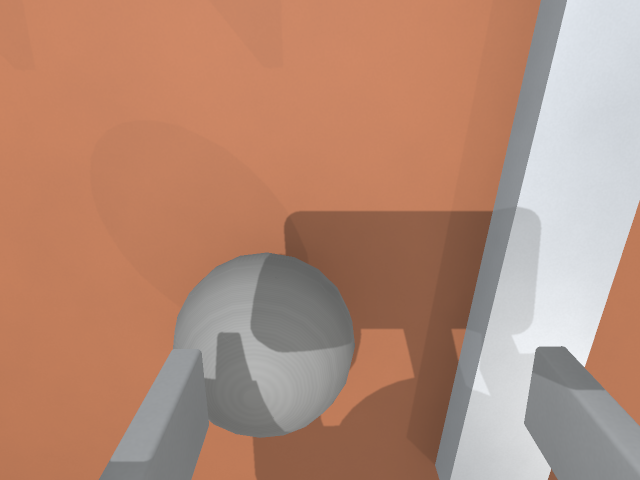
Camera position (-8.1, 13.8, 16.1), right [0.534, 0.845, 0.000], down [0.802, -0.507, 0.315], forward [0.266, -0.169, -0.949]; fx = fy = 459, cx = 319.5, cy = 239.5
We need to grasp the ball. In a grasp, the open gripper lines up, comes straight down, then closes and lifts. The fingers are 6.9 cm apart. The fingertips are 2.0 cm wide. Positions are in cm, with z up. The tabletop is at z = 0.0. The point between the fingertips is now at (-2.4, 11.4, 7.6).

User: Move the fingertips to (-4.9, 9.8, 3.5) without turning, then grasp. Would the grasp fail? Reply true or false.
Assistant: true
